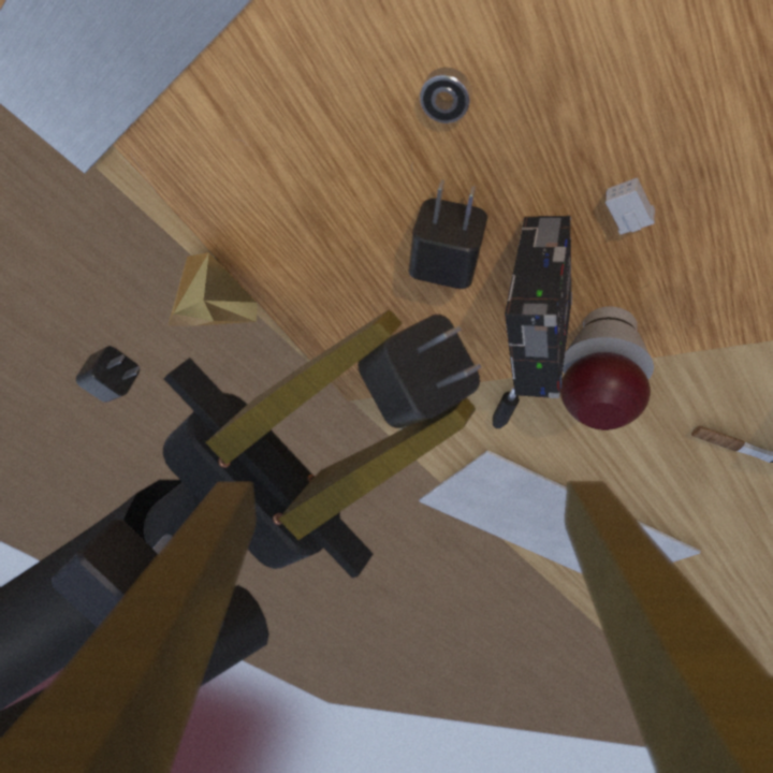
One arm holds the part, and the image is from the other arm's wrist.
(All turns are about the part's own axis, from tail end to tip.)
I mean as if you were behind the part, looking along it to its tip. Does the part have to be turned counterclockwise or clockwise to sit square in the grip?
clockwise

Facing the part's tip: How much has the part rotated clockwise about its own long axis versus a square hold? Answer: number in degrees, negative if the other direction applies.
15

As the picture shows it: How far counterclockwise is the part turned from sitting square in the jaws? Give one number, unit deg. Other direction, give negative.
-15
